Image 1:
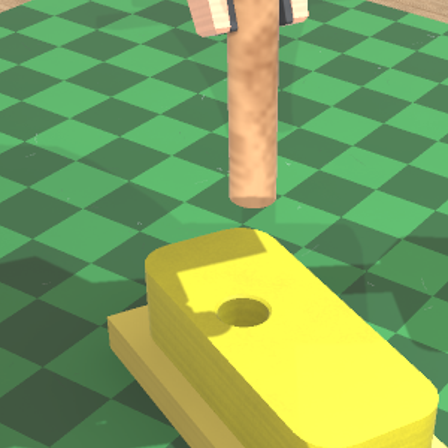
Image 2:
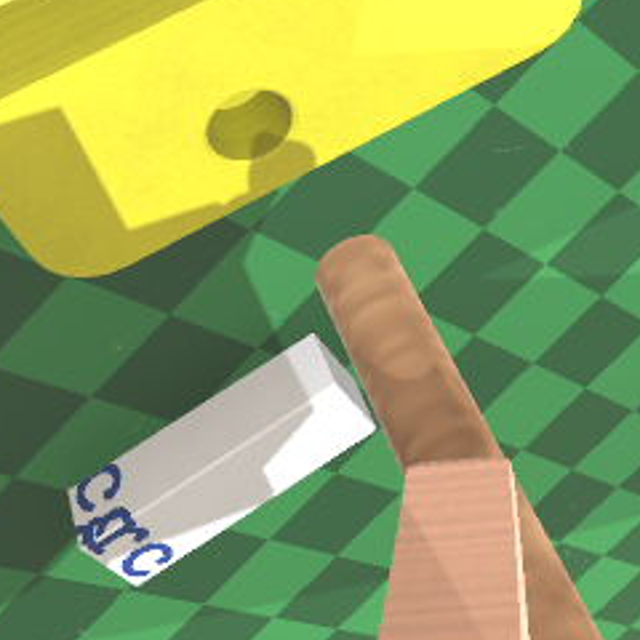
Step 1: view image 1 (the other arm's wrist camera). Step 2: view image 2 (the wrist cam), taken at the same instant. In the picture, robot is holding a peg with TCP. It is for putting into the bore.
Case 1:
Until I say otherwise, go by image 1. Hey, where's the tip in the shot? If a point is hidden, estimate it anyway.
(252, 196)

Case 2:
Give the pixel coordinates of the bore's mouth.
(243, 310)

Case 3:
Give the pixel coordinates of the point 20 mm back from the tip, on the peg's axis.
(252, 113)

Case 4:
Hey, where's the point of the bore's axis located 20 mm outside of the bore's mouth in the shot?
(242, 241)

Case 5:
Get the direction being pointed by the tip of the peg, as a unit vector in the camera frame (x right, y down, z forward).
[-0.07, 0.73, 0.68]

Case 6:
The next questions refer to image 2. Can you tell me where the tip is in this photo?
(354, 266)

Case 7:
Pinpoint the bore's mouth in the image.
(251, 128)

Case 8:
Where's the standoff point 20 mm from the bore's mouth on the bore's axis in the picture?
(291, 213)

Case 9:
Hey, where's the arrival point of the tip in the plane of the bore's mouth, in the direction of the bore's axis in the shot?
(278, 113)

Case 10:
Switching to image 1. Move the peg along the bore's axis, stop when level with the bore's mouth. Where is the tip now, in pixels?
(252, 319)

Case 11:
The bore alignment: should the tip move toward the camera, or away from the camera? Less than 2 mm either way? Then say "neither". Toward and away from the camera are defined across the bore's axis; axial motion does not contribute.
away

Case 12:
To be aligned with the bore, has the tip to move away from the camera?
yes
